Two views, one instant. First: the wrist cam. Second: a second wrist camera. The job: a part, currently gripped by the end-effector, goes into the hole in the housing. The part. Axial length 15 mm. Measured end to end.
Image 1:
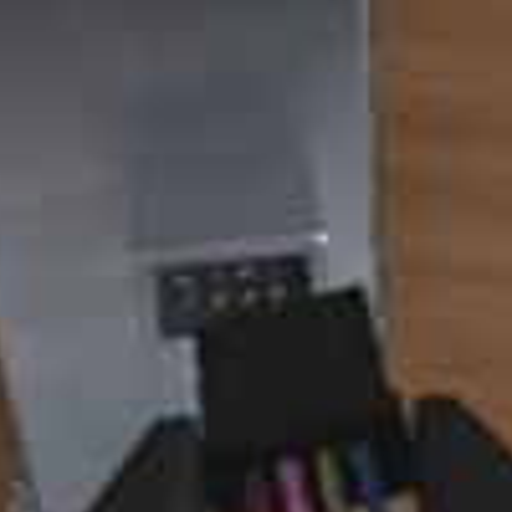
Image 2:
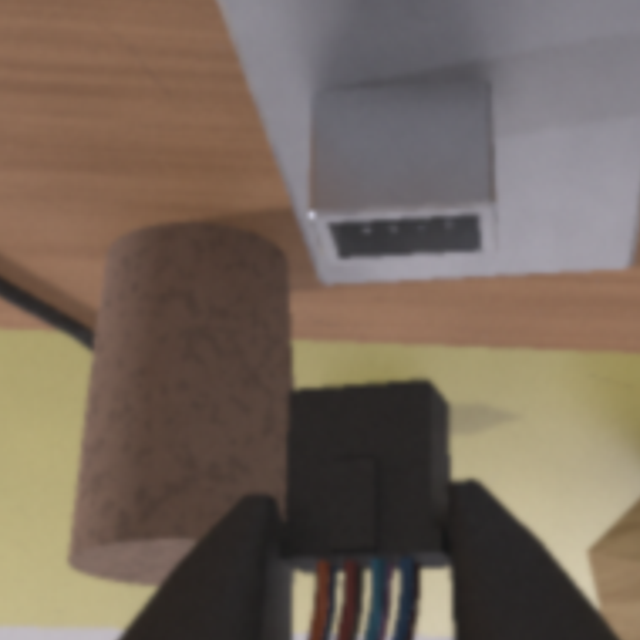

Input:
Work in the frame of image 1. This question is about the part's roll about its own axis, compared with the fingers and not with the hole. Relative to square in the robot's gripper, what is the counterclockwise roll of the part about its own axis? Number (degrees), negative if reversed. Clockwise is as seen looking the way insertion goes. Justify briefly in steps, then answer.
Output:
Across its leading end, its midline runs from (205,360) to (372,319)
Square in the fingers, that would run from (203,349) to (374,330)
So it's rolled about 9° counterclockwise
=> +9

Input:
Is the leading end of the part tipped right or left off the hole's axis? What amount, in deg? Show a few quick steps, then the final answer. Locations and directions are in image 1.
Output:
Leading end at (288,339)
10 mm back along its center line: (302,425)
If it were straight, that would be at (300,429)
The difference has a component of 2.5 px right
At about 14.19 px/mm, that's 2.5 / 14.19 = 0.2 mm
Its rear end leans asin(0.2 / 10) = 1° that way, so its leading end points left
=> left, 1°

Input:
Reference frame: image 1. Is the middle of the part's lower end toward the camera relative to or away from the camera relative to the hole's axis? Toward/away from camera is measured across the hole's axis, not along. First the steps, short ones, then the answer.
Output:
Image 1: leading end at (288,339), hole at (233,297)
Image 2: leading end at (370,394), hole at (406,237)
Let g be the gap along the axis, d the offset away from image 1's camera, and s the offset to the right in image 1
s ≈ 4.0 mm
In image 1 it looks 3.6 mm out along the axis: 0.62 g + 0.79 d - 0.02 s = 3.6
In image 2 it looks 14.1 mm out along the axis: 0.9 g - 0.43 d + 0.04 s = 14.1
Solving: g = 12.9 mm, d = -5.5 mm
=> toward

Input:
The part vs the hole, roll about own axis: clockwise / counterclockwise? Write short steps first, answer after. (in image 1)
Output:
Across its leading end, its midline runs from (205,360) to (372,319)
Matched to the hole, that would run from (203,350) to (374,330)
So it's rolled about 9° counterclockwise
=> counterclockwise
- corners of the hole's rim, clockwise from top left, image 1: (148,269), (309,251), (314,324), (159,341)
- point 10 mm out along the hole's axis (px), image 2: (408,341)
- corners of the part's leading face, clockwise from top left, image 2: (288,388), (430,376), (449,400), (314,410)
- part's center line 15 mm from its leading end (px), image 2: (369,561)
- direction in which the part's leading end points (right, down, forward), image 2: [0.01, -0.94, 0.34]
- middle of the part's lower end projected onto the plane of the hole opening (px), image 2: (369,264)
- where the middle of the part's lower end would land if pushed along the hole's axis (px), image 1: (276,240)

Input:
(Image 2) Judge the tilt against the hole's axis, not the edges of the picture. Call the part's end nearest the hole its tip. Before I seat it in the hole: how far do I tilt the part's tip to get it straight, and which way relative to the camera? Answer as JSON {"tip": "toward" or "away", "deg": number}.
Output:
{"tip": "away", "deg": 2}
